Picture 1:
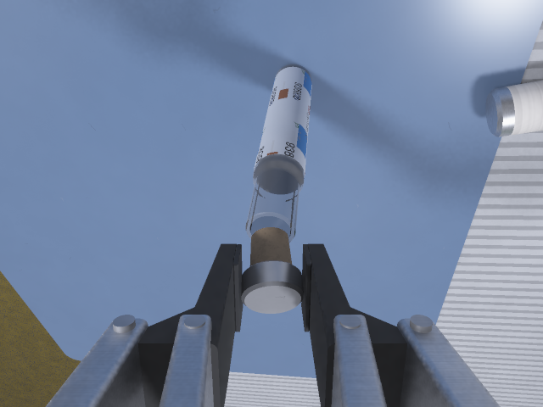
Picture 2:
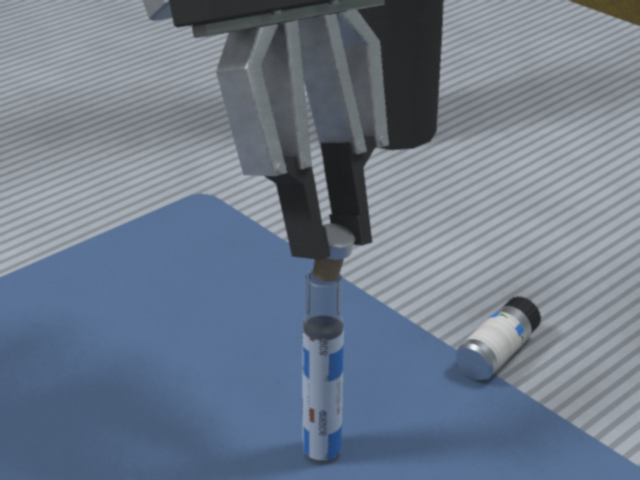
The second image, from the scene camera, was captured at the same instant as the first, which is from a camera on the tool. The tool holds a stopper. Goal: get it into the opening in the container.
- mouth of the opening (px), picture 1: [270, 231]
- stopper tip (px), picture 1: [269, 238]
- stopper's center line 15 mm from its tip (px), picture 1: [271, 275]
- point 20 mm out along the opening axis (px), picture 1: [263, 275]
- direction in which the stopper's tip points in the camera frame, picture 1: [-0.04, -0.75, 0.67]
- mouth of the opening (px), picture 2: [323, 276]
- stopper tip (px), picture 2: [325, 274]
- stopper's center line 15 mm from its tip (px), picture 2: [331, 249]
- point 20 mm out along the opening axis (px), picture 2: [323, 243]
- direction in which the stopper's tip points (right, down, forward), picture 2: [-0.19, 0.82, 0.54]
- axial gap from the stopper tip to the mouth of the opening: 2 mm
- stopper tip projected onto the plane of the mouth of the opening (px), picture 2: [325, 277]
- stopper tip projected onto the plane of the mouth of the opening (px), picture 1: [270, 234]
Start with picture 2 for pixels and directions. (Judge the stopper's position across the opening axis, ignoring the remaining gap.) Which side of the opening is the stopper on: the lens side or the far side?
the lens side
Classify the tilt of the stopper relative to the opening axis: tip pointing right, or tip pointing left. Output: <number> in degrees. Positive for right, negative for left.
-11
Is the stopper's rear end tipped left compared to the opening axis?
no
